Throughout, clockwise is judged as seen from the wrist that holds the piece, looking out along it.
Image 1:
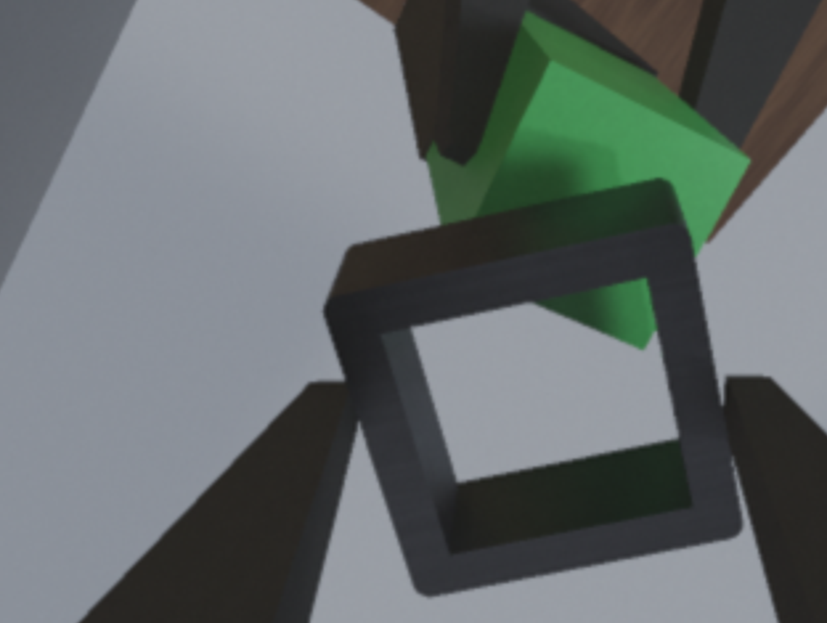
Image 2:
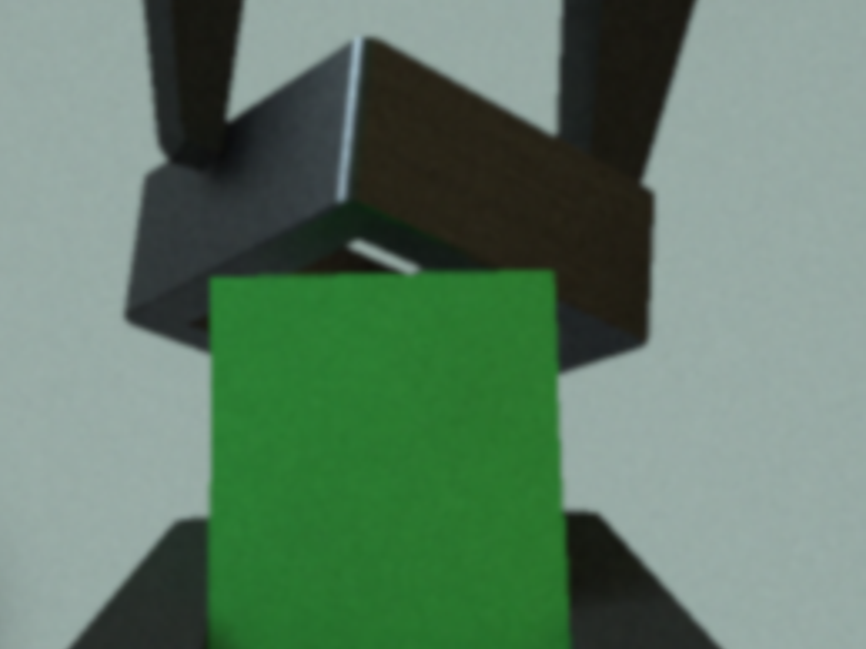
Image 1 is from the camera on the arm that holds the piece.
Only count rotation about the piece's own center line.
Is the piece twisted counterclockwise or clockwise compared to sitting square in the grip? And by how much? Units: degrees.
Counterclockwise, 12 degrees
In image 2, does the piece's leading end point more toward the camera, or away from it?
Toward
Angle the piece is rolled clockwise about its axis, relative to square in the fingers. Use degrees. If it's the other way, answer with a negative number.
-12
